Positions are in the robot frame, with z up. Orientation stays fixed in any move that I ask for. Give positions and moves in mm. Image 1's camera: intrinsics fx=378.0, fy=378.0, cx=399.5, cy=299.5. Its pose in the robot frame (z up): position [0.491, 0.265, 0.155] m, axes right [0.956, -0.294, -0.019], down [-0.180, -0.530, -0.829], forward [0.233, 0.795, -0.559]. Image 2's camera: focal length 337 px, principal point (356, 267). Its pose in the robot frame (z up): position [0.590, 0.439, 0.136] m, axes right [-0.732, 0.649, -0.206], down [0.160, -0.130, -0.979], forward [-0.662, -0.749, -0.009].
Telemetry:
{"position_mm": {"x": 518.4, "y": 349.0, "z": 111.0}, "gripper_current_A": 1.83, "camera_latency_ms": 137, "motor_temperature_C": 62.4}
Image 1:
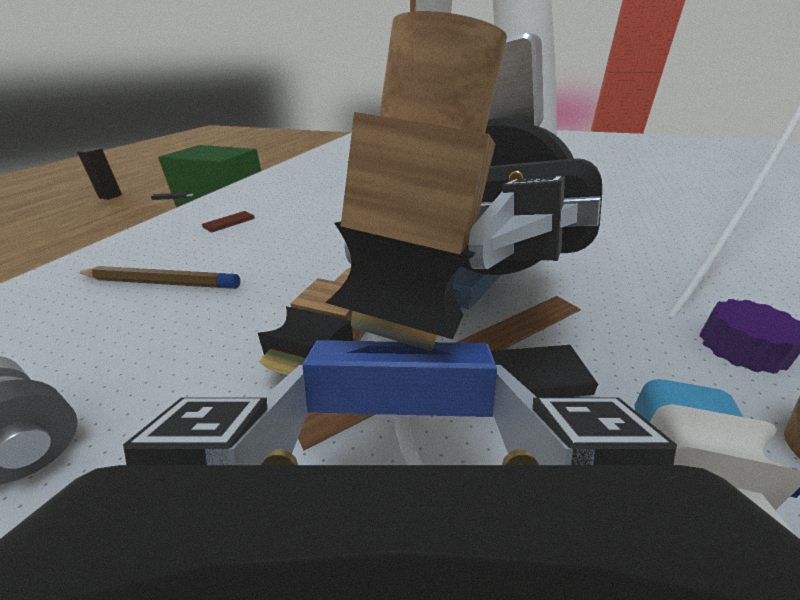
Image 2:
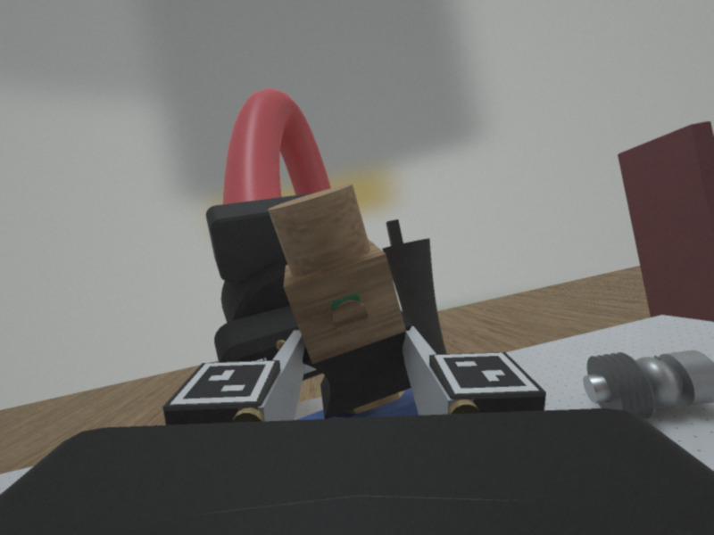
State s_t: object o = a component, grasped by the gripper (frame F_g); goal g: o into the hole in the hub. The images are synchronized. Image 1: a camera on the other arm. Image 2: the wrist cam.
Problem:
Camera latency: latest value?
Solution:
137 ms

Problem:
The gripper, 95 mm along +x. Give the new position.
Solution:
{"x": 613.4, "y": 349.0, "z": 111.0}
